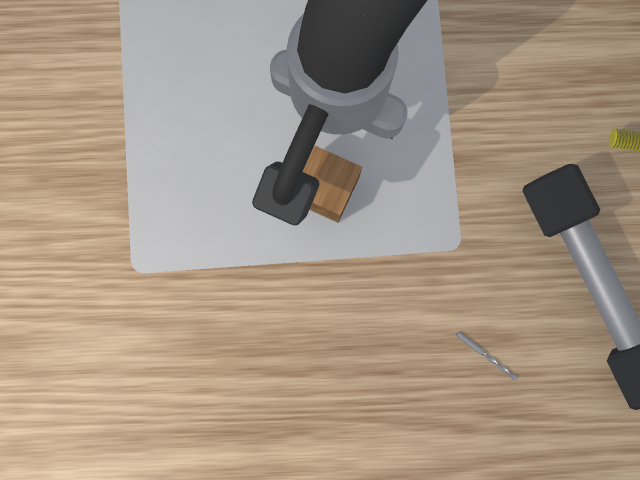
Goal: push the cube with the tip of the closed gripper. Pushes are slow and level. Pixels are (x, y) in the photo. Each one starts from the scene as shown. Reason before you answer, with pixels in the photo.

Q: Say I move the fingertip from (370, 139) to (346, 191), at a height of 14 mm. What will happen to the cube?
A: Center of mass: (326, 185)
Looking along the push, its line passes 16 mm left of the center of mass.
Pushing on the left turns it clockwise.
Answer: It slides, and turns clockwise by about 25° (seen from above).

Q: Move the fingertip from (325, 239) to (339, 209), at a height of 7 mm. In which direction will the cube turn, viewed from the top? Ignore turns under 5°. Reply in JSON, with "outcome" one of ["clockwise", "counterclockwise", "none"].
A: Center of mass: (326, 185)
Looking along the push, its line passes 17 mm right of the center of mass.
Pushing on the right turns it counterclockwise.
Answer: {"outcome": "counterclockwise"}

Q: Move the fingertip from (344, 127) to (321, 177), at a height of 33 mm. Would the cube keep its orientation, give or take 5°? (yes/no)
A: Center of mass: (326, 185)
Looking along the push, its line passes 5 mm right of the center of mass.
Pushing on the right turns it counterclockwise.
Answer: no
